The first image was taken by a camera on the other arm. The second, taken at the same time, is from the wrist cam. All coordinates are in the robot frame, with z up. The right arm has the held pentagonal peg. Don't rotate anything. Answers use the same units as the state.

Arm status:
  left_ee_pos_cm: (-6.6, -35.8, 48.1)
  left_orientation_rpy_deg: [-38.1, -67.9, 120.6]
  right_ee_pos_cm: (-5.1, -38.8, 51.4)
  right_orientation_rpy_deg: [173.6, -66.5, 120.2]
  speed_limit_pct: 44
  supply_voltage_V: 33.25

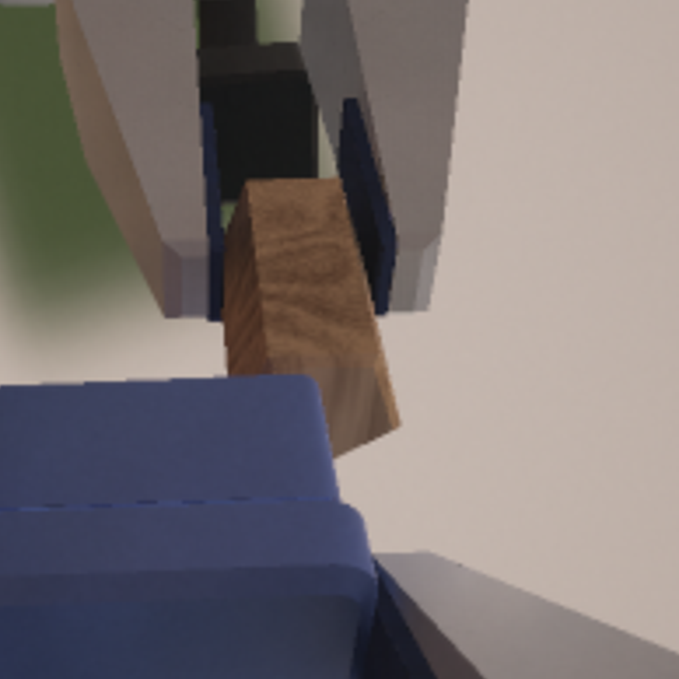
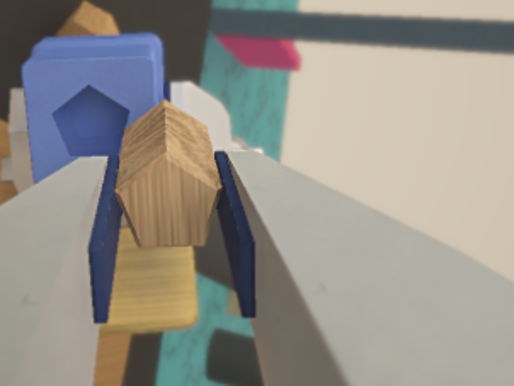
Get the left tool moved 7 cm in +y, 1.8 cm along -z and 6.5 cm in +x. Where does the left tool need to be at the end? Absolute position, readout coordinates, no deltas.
(-0.1, -28.8, 46.3)
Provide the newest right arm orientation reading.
[173.6, -66.5, 120.2]
